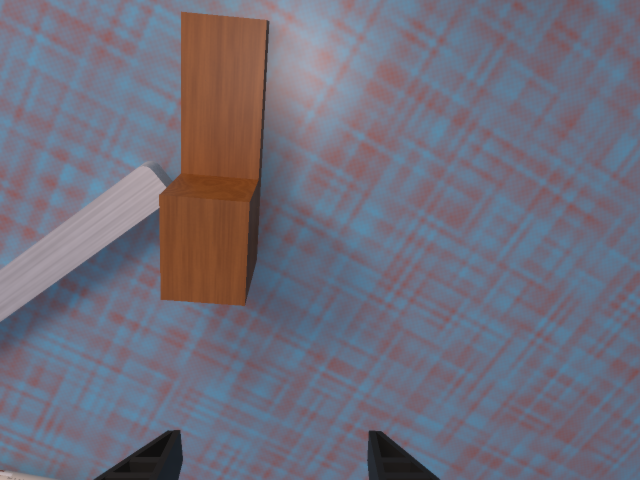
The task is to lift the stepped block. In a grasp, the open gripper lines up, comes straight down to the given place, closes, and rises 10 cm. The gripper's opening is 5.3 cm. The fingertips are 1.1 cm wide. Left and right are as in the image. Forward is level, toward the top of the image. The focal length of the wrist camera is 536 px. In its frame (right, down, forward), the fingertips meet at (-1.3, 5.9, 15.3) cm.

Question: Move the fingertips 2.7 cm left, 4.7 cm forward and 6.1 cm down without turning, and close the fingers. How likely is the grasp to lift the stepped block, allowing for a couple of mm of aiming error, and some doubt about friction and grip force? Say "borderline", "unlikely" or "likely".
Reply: unlikely

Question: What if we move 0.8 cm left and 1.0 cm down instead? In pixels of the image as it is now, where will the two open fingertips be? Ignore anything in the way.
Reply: (163, 422) and (339, 423)

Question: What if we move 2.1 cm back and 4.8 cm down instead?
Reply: (215, 400) and (354, 400)

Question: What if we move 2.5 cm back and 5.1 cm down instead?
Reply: (217, 405) and (353, 405)

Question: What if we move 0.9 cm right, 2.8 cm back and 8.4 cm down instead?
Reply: (250, 363) and (368, 363)

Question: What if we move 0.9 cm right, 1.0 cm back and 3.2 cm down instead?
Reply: (230, 403) and (383, 403)

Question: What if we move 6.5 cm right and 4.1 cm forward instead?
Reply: (420, 314) and (623, 315)

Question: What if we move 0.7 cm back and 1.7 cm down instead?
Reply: (195, 424) and (362, 424)
